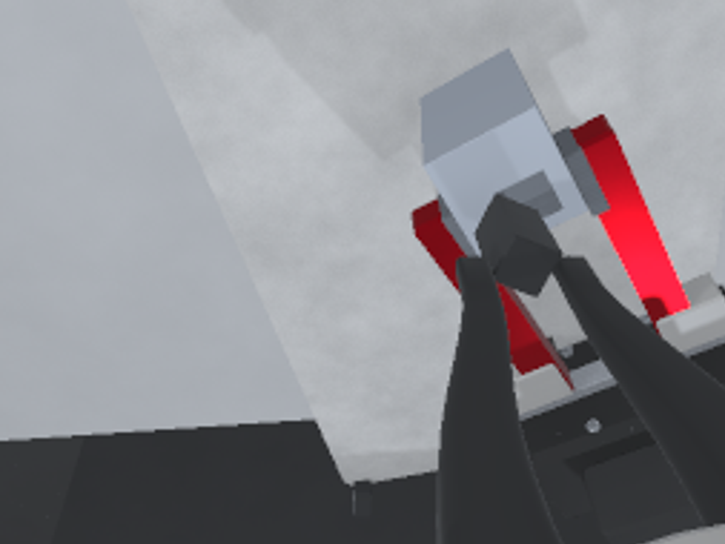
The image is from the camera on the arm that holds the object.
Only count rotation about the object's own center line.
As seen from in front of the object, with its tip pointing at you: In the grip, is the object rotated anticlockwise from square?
Yes
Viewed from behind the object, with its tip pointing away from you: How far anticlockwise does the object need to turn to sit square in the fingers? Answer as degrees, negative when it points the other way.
+23
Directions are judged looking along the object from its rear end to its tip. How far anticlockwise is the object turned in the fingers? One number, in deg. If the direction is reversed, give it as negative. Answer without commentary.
-23
